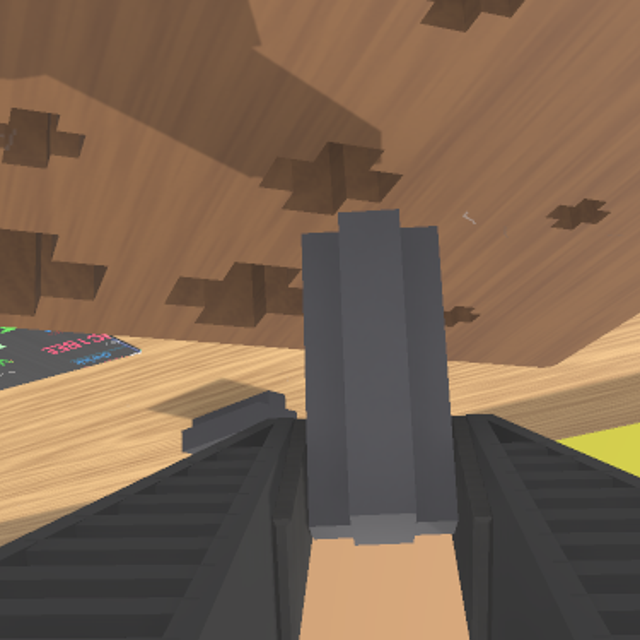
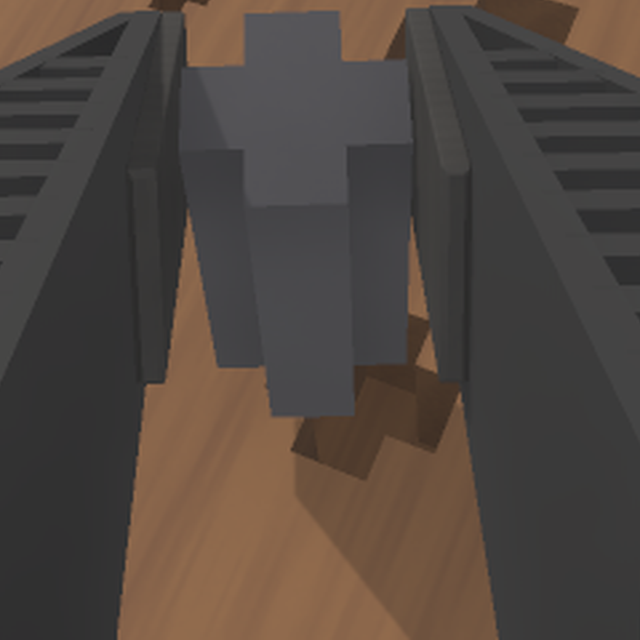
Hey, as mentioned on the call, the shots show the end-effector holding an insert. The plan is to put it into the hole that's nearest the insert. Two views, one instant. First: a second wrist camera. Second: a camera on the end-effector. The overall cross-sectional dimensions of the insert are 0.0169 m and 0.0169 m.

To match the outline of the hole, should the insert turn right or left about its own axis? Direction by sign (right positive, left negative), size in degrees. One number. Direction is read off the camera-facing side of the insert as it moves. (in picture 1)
24
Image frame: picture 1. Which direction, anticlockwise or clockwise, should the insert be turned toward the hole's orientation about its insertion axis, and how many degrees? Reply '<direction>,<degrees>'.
clockwise,24
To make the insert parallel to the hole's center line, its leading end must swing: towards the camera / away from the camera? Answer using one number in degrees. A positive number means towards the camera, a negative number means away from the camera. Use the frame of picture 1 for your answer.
1
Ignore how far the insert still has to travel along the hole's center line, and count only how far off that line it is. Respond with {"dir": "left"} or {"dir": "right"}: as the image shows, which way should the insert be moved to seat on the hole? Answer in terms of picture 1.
{"dir": "left"}
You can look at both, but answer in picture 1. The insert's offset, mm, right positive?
4 mm
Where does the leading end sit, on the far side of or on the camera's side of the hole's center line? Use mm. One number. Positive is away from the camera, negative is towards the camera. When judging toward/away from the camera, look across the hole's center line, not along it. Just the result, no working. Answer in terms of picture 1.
2
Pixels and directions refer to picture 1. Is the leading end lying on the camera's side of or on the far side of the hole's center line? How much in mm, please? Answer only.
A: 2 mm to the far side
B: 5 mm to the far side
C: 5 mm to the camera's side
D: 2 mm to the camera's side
A
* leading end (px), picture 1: (369, 243)
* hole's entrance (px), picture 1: (330, 180)
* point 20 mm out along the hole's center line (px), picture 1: (341, 326)
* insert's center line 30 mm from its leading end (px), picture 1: (380, 471)
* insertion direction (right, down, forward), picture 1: [-0.06, -0.95, 0.30]
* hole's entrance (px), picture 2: (362, 385)
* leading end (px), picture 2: (310, 328)
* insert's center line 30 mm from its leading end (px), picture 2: (297, 154)
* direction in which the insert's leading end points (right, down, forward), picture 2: [0.09, 0.60, 0.79]
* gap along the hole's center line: 8 mm
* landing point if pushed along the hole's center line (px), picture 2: (316, 368)
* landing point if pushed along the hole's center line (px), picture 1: (364, 185)
